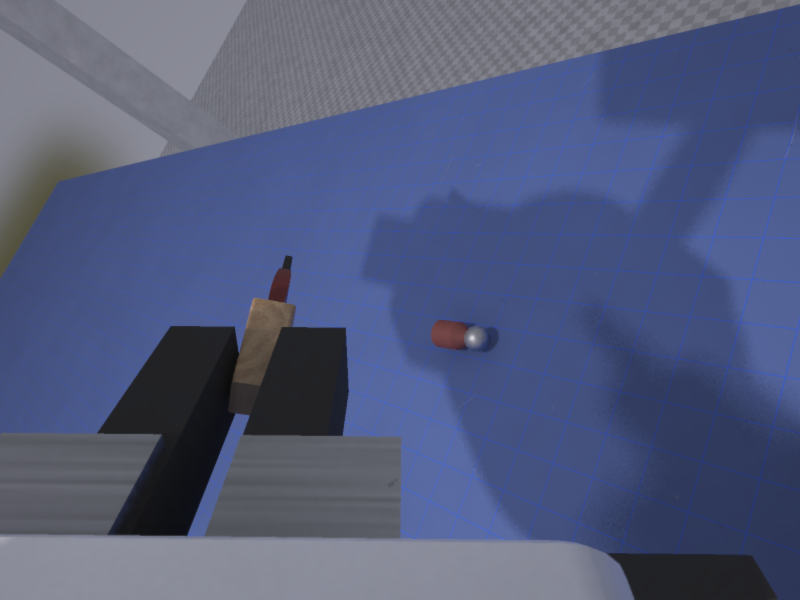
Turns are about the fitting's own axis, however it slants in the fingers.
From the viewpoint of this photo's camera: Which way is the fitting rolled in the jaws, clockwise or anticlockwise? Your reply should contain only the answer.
Clockwise
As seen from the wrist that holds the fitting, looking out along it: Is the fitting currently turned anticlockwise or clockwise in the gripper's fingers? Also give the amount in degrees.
Clockwise, 13°
